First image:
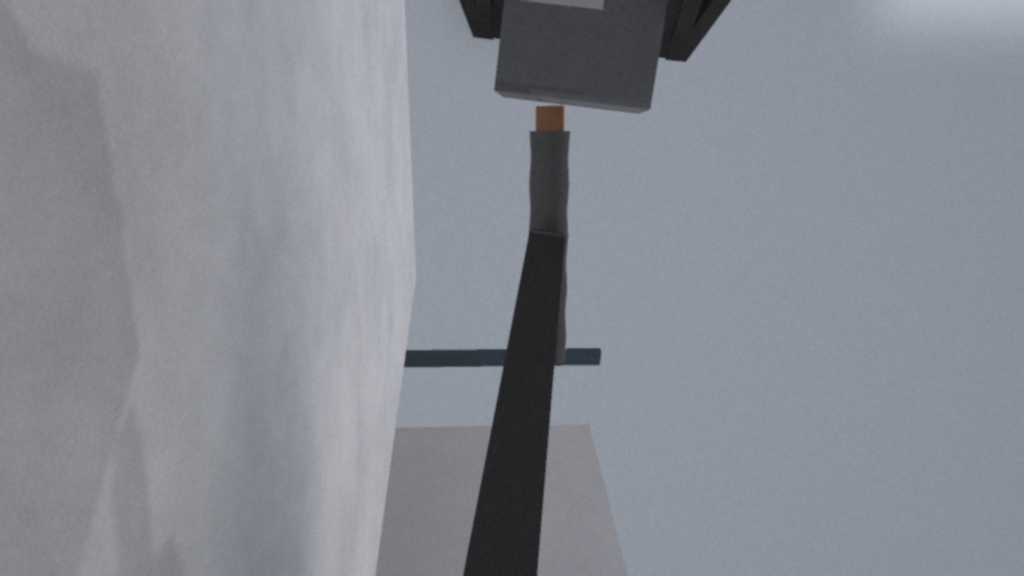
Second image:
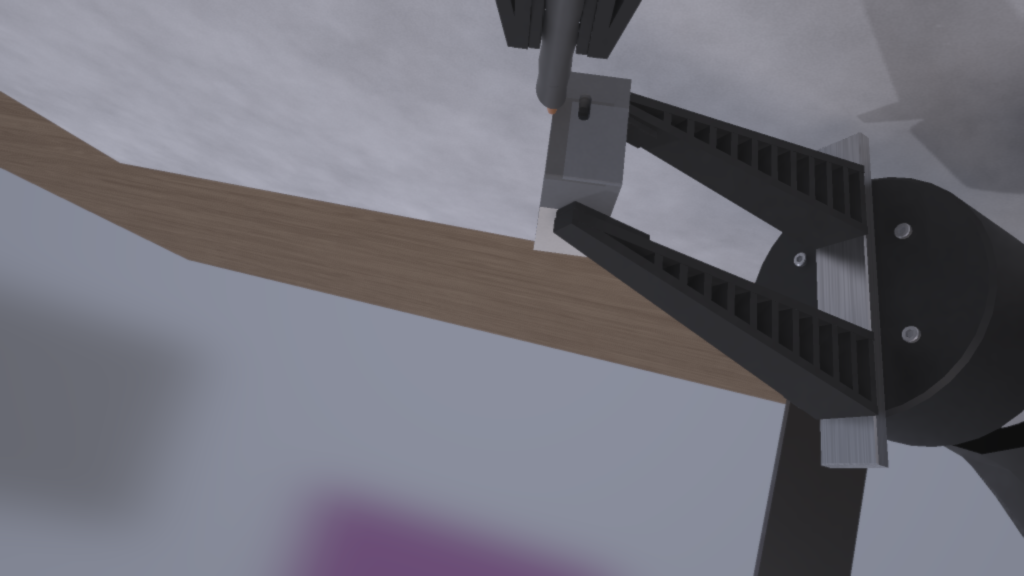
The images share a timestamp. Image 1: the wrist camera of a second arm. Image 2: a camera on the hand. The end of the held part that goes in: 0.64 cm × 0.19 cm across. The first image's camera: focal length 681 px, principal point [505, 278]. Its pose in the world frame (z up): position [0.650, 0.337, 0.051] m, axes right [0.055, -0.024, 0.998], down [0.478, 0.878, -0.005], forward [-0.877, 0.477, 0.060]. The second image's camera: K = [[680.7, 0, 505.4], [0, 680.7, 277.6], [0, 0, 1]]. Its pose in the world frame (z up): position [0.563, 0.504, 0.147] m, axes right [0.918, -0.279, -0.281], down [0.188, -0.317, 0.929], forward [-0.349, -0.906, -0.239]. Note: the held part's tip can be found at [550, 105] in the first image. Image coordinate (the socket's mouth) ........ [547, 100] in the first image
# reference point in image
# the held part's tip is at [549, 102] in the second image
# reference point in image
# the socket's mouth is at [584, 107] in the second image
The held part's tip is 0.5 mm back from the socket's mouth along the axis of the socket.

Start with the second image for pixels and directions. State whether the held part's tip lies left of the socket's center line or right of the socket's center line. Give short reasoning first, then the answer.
Tip at [549, 102], socket at [584, 107]
Gap along the axis ≈ 0.5 mm
Pushed straight in, it lands at [549, 103]
Its miss has a component of 35.5 px left
Scale that way ≈ 4.35 px/mm
Offset = 35.5 / 4.35 = 8.2 mm
Final answer: Left
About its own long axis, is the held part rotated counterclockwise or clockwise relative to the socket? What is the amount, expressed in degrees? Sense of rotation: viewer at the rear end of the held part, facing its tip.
22 deg counterclockwise
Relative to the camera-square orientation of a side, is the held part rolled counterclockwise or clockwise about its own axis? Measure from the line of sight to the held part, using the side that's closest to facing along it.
Counterclockwise
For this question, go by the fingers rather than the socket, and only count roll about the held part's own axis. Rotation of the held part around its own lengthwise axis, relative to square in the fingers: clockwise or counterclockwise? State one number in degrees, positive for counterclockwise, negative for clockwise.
22
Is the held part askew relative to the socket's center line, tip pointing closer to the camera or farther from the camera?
Farther
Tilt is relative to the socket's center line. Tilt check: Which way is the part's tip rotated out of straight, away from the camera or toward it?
The tip is rotated 7° away from the camera.
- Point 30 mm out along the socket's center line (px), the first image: [527, 251]
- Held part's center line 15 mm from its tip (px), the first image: [549, 179]
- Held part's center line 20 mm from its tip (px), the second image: [556, 53]
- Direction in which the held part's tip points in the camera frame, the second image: [-0.01, 0.24, 0.97]
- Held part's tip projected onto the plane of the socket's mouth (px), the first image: [550, 103]
